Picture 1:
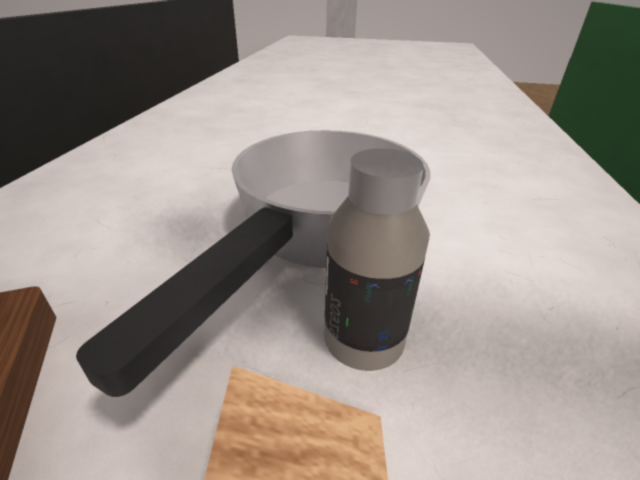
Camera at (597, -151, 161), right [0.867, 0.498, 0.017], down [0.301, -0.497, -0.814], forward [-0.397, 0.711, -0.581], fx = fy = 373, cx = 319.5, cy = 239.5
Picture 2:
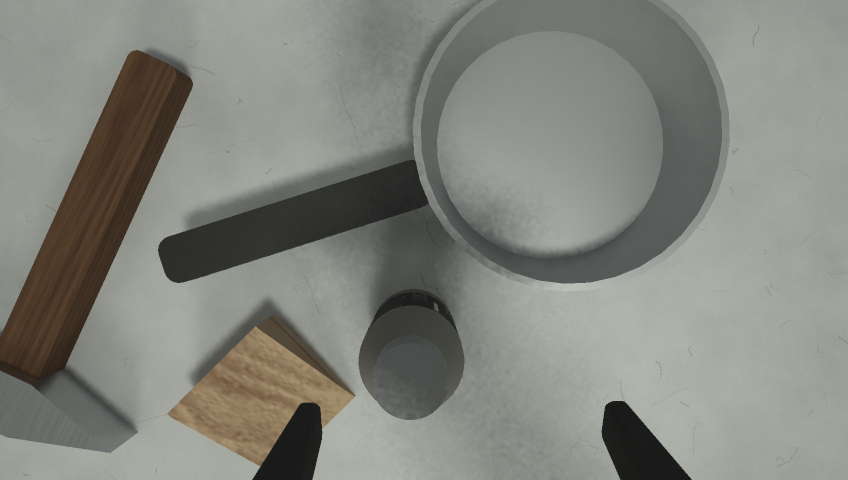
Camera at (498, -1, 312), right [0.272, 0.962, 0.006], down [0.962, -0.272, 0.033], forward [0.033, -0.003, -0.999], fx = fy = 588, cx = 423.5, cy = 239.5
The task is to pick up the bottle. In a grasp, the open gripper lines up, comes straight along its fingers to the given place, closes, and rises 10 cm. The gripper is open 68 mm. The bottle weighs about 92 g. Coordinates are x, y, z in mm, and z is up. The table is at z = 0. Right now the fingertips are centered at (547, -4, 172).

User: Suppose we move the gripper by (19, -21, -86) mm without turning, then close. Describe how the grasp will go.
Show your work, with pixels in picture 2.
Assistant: Open fingertips: (319, 408) and (494, 407)
Their height above the table: 86 mm
Way in: clear.
The fingers overlap it by 14 mm from their tips.
They meet a corner or a slope.
That's too steep for friction to hold.
Answer: It slips out as the fingers close.
